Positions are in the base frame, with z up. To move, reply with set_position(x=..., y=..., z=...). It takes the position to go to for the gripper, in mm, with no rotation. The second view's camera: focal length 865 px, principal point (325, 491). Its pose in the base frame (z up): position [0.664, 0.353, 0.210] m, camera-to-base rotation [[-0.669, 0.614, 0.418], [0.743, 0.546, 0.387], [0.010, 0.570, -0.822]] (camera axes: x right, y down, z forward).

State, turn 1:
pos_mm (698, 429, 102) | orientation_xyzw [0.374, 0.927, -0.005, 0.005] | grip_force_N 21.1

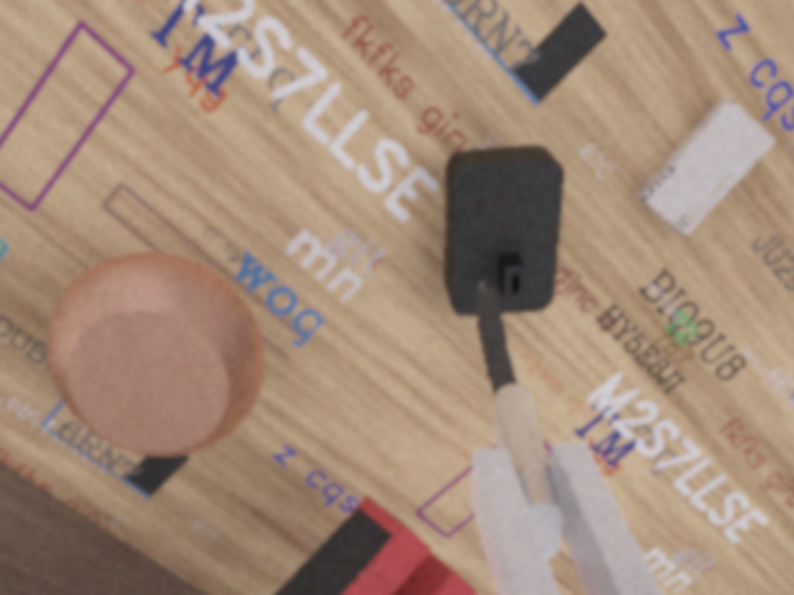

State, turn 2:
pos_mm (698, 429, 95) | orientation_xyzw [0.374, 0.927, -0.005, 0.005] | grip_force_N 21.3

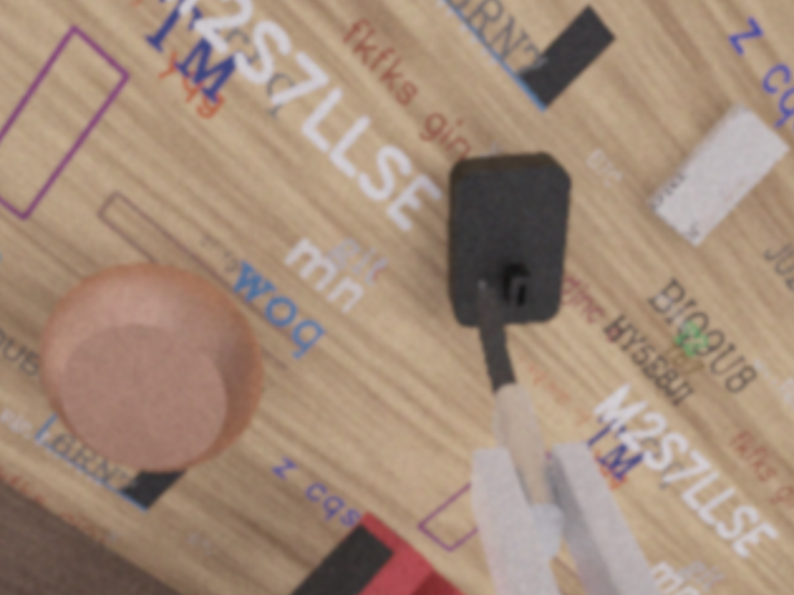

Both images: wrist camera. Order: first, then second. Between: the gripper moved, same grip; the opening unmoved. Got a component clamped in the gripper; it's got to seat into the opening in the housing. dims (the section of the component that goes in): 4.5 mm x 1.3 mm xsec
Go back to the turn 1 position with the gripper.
set_position(x=698, y=429, z=102)
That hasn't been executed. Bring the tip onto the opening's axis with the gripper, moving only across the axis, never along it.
set_position(x=693, y=437, z=95)
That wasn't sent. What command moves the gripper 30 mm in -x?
set_position(x=668, y=429, z=95)
